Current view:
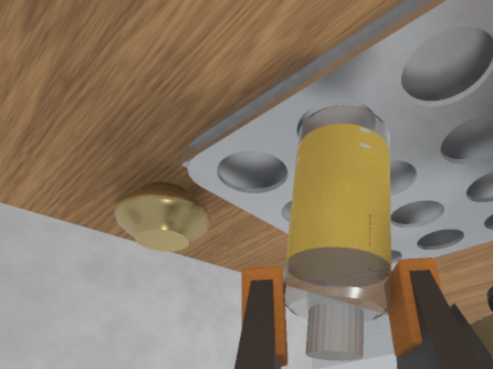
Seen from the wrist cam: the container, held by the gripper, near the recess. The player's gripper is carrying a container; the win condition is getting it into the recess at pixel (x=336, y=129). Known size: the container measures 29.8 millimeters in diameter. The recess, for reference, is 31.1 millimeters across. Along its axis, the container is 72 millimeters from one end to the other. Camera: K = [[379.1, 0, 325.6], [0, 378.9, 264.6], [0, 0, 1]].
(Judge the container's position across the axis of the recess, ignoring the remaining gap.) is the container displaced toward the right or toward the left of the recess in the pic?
toward the right
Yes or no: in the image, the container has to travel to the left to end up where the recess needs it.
Yes
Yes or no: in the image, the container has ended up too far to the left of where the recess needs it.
No
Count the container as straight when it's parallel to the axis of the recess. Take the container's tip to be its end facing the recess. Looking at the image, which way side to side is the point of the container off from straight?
Right
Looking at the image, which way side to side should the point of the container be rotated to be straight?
Left
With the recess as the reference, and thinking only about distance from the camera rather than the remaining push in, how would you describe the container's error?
Closer to the camera than the target
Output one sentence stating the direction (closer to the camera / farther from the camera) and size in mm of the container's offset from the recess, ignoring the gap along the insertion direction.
The container is 16.7 mm closer to the camera.
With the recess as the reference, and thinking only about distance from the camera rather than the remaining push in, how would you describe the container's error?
Closer to the camera than the target
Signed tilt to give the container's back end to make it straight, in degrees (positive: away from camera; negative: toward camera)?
+2°
